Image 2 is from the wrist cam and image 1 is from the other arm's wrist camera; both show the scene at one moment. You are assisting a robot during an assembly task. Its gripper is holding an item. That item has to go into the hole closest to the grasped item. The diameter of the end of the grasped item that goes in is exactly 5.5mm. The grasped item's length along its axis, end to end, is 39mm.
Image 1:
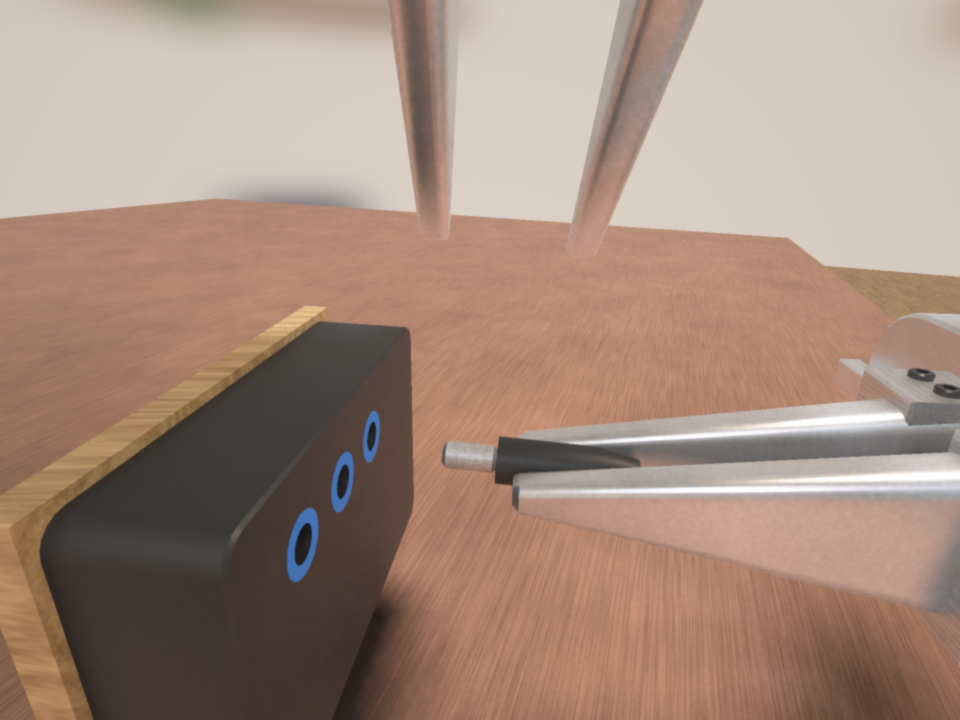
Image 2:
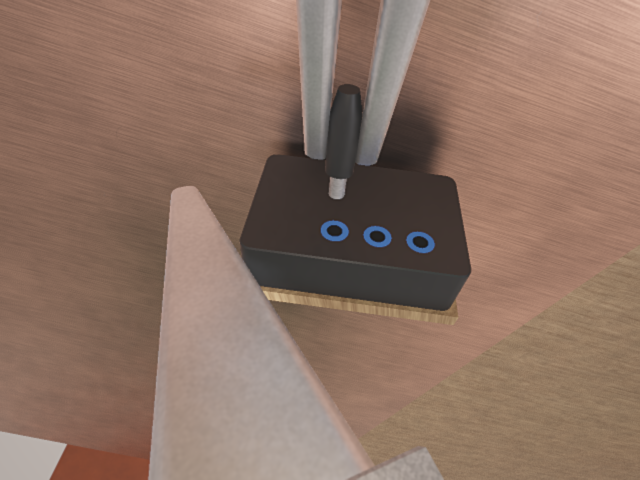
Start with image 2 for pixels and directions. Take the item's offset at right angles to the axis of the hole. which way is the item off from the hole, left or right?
left
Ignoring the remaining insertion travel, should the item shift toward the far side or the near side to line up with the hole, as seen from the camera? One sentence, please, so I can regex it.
It should shift toward the near side.
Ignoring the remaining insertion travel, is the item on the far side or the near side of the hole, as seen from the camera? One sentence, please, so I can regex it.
It is on the far side.
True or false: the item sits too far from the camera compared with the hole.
True
